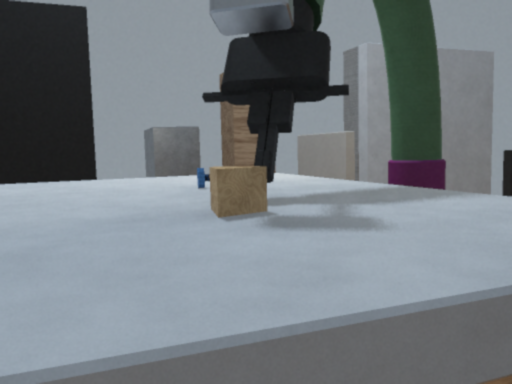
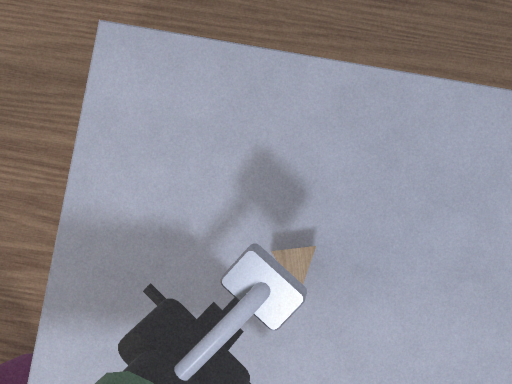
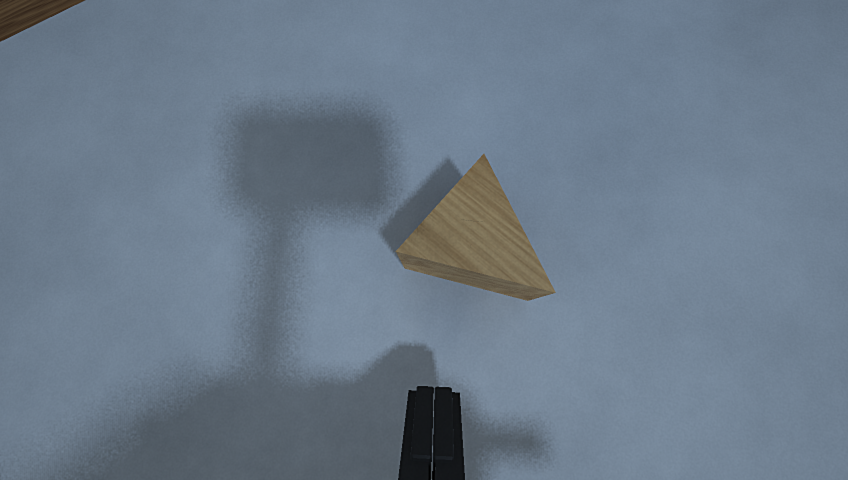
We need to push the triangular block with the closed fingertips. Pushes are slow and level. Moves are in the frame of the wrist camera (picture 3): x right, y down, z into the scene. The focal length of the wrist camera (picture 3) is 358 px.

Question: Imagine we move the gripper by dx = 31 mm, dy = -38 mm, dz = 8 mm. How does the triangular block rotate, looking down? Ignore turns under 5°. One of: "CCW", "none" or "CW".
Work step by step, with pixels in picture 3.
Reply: The push goes from [433, 405] to [529, 275].
In picture 3, it goes mostly up.
The center of mass is at [472, 242].
The push's line passes right of the center of mass.
Pushing up, right of the center of mass, turns it counterclockwise.
Answer: CCW
